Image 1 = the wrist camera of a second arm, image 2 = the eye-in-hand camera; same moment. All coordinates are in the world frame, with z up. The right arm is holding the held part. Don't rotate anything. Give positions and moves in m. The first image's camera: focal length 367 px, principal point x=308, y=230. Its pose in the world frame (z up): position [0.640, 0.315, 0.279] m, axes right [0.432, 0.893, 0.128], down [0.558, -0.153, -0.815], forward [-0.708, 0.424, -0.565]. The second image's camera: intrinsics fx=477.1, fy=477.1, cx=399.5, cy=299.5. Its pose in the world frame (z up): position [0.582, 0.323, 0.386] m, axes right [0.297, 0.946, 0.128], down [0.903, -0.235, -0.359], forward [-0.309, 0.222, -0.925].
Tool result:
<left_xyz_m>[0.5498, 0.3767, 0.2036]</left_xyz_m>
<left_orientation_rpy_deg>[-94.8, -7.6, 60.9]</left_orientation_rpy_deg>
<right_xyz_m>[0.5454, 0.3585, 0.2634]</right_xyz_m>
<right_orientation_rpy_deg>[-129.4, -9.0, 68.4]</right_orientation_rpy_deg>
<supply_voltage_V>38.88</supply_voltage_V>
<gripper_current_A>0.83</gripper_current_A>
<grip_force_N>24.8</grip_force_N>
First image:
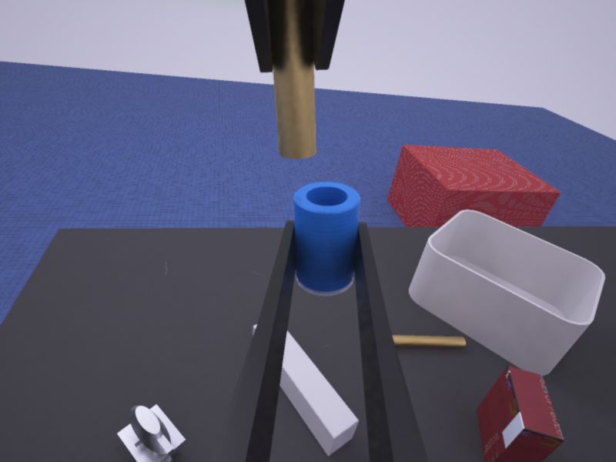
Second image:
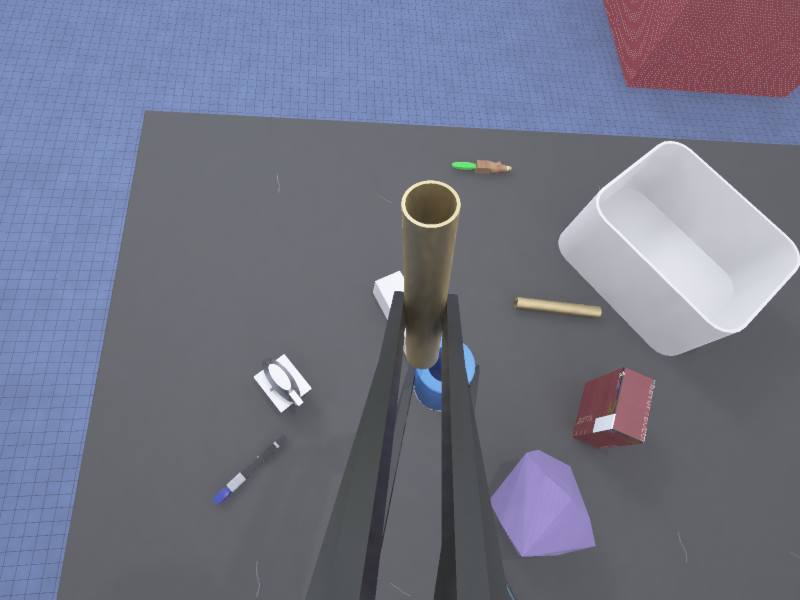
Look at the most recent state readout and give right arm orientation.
[-129.4, -9.0, 68.4]
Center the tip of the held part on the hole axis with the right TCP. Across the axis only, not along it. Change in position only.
[0.0020, 0.0088, 0.0011]
